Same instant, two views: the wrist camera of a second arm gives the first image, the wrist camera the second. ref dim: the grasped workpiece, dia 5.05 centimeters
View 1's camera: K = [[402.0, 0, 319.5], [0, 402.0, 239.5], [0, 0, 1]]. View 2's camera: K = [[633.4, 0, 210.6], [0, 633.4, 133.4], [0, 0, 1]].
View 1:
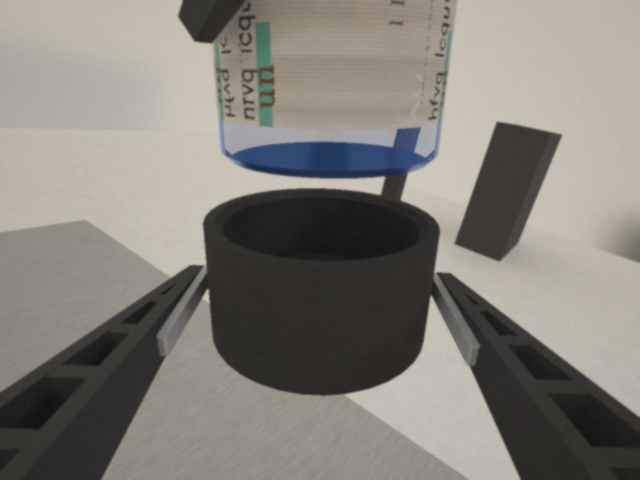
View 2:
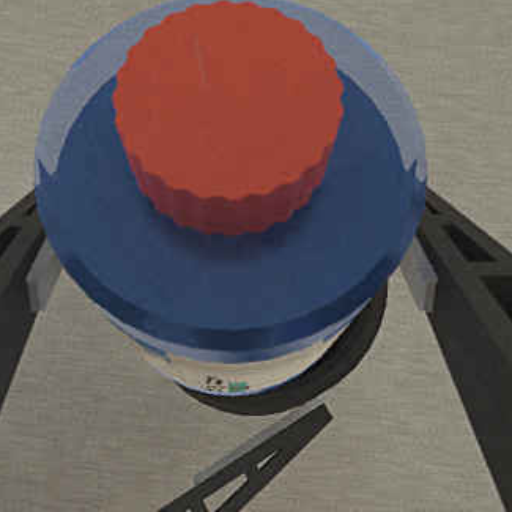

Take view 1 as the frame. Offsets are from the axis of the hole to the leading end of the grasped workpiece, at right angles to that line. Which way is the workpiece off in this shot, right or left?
It's off to the right.

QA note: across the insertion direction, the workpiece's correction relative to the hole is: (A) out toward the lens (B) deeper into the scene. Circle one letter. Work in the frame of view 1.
B

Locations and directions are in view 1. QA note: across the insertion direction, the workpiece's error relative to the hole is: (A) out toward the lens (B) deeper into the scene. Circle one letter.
A

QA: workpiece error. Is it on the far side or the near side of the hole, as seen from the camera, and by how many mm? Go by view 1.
Near side, 8.1 mm
